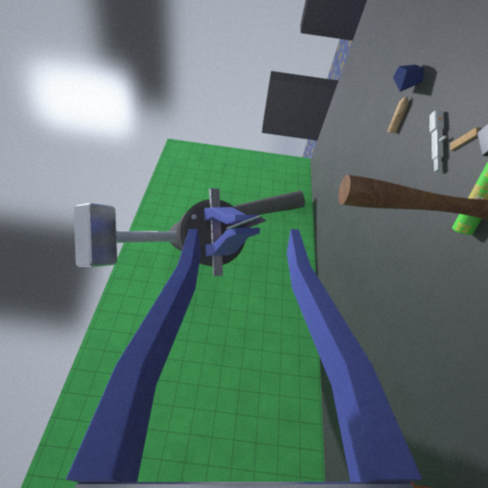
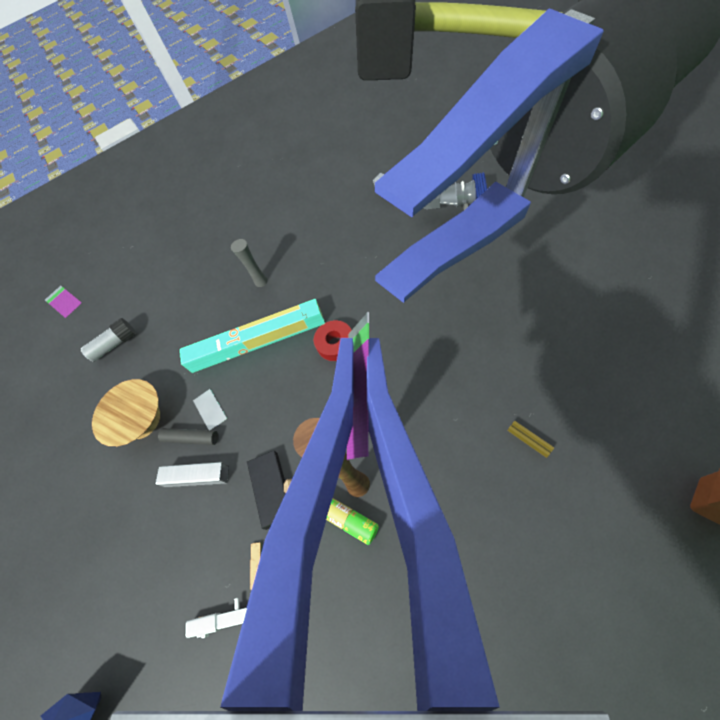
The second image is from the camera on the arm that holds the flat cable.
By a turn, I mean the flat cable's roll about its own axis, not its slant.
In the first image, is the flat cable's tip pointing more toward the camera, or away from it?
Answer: Toward
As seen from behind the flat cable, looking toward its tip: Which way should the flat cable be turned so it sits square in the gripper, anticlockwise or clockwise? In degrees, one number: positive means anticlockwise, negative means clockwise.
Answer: 17.6
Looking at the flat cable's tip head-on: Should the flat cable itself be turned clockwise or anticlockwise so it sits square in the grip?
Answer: Clockwise
